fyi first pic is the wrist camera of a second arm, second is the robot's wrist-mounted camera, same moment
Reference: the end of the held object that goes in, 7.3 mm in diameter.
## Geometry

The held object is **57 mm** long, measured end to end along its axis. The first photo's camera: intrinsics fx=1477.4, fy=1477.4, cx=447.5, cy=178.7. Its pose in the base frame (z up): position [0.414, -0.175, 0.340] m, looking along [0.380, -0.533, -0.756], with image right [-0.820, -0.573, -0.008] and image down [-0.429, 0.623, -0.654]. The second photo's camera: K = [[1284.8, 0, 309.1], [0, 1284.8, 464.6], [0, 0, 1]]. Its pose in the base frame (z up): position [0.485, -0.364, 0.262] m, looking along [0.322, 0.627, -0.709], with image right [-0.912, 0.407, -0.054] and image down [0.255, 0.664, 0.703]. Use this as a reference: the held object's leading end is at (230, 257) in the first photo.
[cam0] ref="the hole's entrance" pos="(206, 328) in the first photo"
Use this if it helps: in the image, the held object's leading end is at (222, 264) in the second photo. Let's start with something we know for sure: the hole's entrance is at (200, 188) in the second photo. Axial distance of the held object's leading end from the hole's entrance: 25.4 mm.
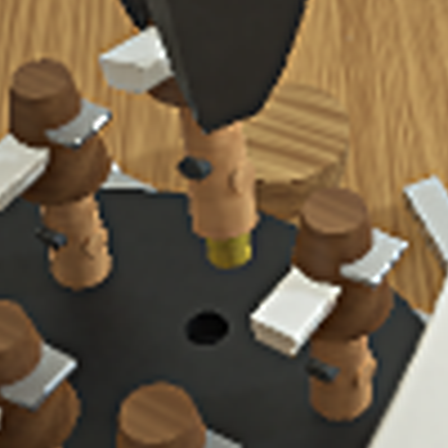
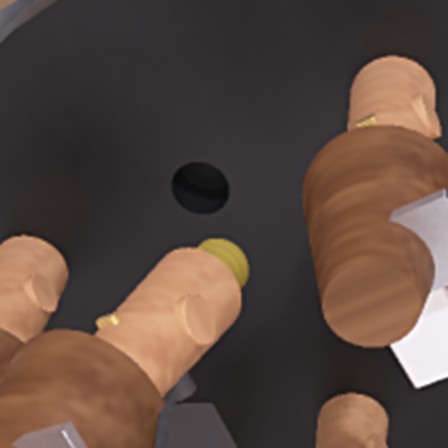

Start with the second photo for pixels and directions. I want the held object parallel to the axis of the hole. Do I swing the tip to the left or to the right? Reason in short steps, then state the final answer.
Tip at (222, 264)
30 mm back along its center line: (109, 386)
If it were straight, that would be at (182, 413)
The difference has a component of 77.4 px to the left
At about 9.41 px/mm, that's 77.4 / 9.41 = 8.2 mm
Its rear end leans asin(8.2 / 30) = 16° that way, so its tip points to the right
=> left

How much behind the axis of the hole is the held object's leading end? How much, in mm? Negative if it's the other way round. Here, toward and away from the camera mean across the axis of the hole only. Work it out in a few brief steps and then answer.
The second photo: tip at (222, 264), hole at (200, 188)
The first photo: tip at (230, 257), hole at (206, 328)
Let g be the gap along the axis, d the offset away from the second photo's camera, and s the offset to the right in the second photo
s ≈ 5.7 mm
In the second photo it looks 7.9 mm out along the axis: 0.5 g + 0.86 d - 0.03 s = 7.9
In the first photo it looks 11.9 mm out along the axis: 0.64 g - 0.02 d - 0.77 s = 11.9
Solving: g = 25.3 mm, d = -5.3 mm
=> -5.3
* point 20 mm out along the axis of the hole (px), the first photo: (197, 259)
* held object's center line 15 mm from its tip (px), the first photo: (219, 184)
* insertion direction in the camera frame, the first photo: [-0.03, 0.70, 0.71]
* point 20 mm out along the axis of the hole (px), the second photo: (176, 263)
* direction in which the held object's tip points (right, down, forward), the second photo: [0.35, -0.56, 0.75]
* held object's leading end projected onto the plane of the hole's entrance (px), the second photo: (249, 167)
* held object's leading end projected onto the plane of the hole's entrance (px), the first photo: (239, 346)
